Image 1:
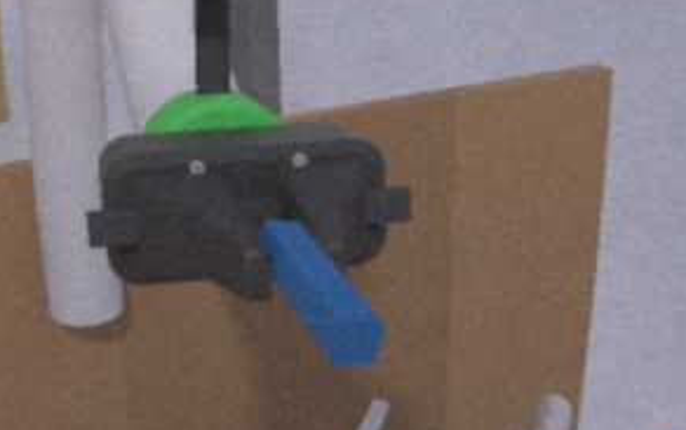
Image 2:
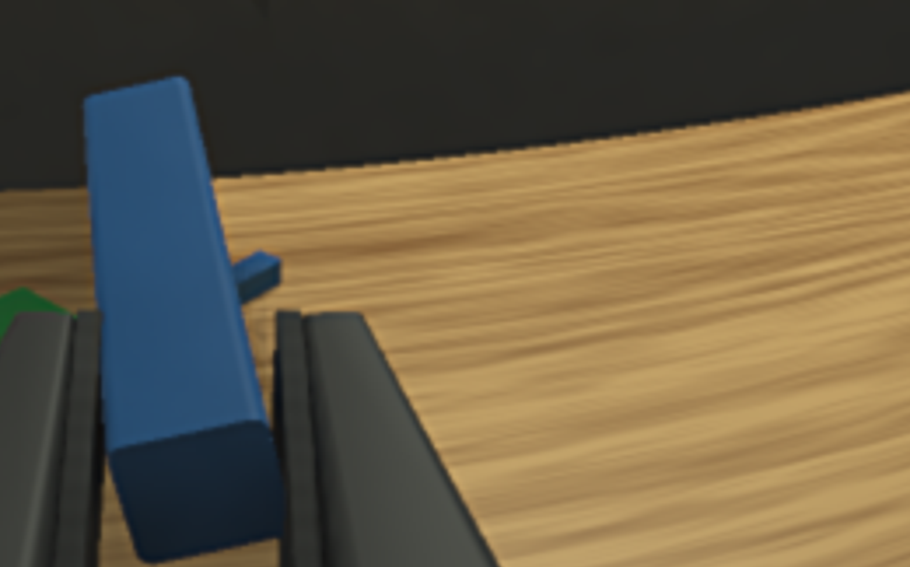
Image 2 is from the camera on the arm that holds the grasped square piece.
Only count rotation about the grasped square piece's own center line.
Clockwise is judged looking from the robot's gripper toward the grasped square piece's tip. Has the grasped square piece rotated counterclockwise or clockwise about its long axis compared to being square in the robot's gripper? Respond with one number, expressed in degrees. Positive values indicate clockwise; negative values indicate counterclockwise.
-12
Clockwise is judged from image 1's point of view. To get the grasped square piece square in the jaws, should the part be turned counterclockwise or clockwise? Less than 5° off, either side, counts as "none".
Counterclockwise
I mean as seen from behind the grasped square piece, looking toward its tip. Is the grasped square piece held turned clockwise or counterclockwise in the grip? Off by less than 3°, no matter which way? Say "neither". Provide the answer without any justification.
Counterclockwise
